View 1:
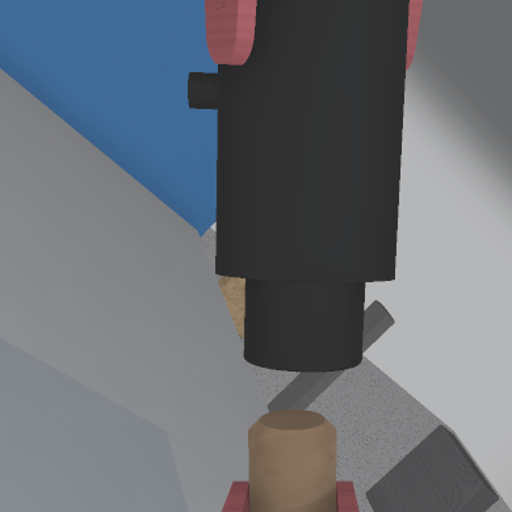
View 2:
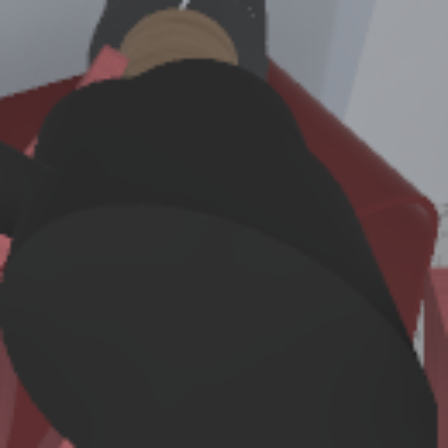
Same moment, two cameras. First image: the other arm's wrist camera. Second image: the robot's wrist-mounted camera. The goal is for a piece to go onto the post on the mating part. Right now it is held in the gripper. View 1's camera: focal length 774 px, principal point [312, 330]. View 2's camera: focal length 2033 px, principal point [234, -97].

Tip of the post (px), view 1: [292, 419]
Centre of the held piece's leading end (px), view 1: [302, 359]
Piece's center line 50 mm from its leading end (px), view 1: [312, 65]
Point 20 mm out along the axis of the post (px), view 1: [291, 306]
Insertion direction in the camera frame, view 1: [0.00, 0.98, 0.21]
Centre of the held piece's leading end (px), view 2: [196, 166]
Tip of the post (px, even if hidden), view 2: [159, 172]
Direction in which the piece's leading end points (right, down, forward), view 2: [-0.05, -0.09, 0.99]
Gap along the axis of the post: 9.6 mm
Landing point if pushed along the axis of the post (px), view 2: [198, 144]
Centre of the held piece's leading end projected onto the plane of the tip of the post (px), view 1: [303, 411]
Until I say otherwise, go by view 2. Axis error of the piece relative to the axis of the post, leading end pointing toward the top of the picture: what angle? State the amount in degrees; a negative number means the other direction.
-1.0
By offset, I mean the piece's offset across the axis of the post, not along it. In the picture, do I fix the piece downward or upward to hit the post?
Fix it downward in the picture.
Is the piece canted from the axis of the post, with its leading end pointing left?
Yes
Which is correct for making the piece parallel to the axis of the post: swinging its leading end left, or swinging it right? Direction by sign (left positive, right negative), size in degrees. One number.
-2.9
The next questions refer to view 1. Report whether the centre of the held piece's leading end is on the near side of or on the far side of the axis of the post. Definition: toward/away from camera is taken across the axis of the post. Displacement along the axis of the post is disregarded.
Far side
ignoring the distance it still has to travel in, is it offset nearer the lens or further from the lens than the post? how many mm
further from the lens, 4.5 mm
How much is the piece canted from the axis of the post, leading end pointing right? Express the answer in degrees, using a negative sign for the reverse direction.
-2.0
